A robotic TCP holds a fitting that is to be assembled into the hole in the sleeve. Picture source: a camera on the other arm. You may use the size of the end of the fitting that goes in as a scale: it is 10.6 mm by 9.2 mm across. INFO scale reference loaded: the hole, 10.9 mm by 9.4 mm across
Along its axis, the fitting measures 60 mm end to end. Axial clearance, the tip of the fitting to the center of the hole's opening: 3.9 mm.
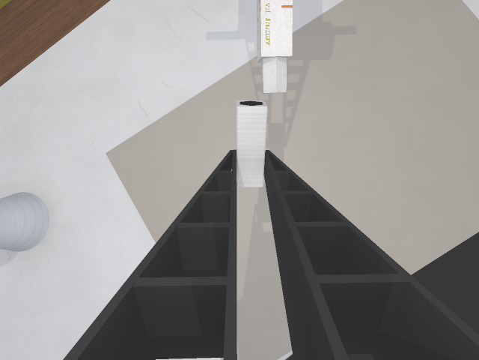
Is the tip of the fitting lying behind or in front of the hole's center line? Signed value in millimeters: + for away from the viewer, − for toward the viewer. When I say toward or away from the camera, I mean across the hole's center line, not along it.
2.1
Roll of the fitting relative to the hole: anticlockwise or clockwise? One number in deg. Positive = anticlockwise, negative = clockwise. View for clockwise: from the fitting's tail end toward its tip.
1
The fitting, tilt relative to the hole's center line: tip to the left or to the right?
right
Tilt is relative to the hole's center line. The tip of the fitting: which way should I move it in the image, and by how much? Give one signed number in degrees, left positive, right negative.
4°
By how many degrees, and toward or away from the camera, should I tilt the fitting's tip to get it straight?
10 degrees, away from the camera.
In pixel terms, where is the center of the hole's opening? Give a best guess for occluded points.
[251, 103]
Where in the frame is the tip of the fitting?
[273, 93]
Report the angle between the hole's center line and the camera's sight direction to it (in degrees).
80
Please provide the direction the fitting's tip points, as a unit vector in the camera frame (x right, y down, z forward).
[0.03, 0.96, 0.28]
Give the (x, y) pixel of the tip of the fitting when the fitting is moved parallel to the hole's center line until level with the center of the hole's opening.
[273, 102]
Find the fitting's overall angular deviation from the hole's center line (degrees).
11
